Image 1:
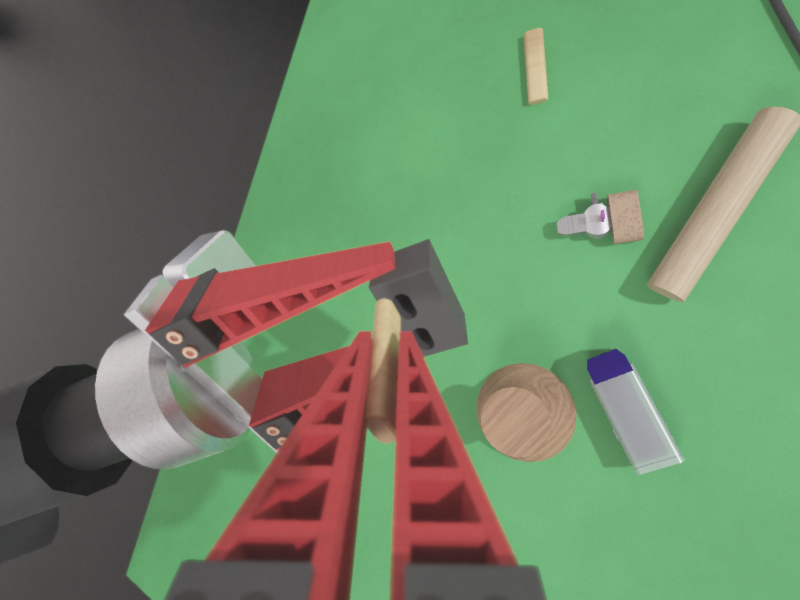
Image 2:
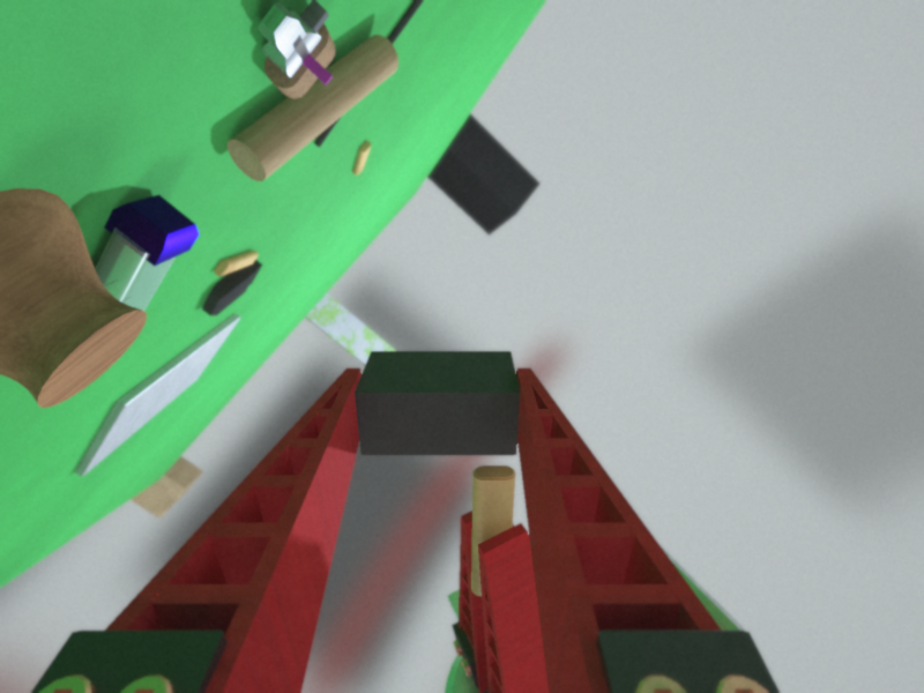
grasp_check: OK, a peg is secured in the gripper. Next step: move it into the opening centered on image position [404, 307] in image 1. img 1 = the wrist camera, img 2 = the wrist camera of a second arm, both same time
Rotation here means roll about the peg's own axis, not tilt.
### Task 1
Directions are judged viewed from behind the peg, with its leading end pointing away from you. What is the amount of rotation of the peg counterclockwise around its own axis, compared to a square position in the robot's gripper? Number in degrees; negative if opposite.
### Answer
+23
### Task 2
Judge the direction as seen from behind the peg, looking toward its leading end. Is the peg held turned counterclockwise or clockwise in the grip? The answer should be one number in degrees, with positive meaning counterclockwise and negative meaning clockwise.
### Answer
+23
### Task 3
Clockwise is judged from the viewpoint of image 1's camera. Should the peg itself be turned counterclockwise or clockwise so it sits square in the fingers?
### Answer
Clockwise
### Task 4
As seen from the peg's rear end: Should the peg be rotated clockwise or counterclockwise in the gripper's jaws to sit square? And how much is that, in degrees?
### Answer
23 degrees clockwise
